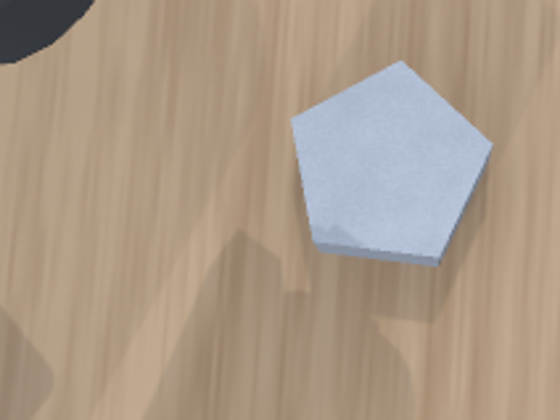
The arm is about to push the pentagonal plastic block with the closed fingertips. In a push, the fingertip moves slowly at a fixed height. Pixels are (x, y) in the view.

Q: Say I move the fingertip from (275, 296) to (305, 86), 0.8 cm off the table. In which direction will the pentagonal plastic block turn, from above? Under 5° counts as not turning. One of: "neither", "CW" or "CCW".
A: CW
